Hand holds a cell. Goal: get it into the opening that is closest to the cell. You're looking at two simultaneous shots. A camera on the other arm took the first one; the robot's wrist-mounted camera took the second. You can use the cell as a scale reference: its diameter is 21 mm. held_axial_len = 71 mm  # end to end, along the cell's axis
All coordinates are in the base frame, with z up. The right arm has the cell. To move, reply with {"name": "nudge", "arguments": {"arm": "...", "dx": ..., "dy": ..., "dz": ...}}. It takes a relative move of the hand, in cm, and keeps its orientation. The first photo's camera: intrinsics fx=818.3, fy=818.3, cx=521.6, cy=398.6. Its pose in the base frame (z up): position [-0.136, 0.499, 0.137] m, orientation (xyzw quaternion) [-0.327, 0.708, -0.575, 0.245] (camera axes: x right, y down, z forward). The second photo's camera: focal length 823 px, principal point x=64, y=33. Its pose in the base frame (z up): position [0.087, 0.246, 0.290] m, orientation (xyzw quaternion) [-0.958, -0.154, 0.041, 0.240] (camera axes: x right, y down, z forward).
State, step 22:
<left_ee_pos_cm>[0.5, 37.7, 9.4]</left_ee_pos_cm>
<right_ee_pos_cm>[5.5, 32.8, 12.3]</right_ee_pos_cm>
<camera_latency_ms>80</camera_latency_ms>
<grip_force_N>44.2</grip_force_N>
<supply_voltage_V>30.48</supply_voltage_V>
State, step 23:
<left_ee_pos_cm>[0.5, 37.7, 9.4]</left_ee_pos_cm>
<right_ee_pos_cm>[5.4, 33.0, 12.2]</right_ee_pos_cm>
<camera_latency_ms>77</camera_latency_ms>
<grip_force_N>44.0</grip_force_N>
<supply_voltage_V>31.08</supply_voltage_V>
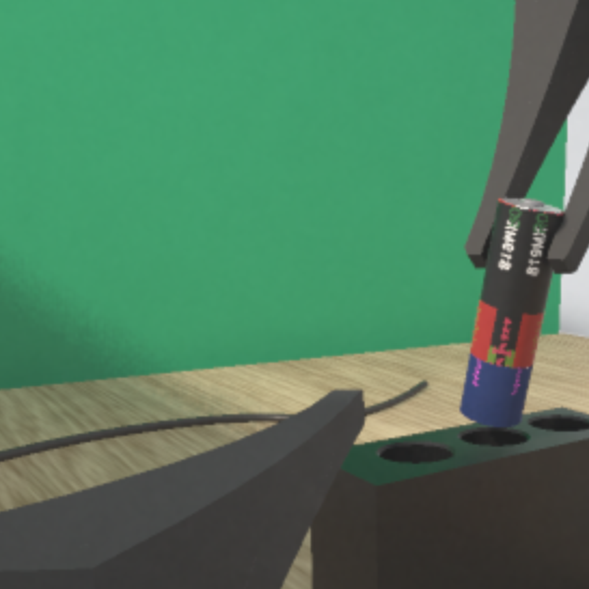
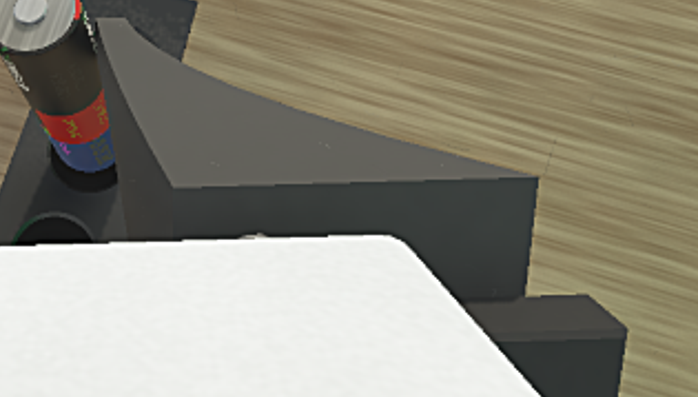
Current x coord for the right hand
5.4 cm

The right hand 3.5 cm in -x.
{"name": "nudge", "arguments": {"arm": "right", "dx": -3.5, "dy": 0.0, "dz": 0.0}}

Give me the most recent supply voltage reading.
31.08 V
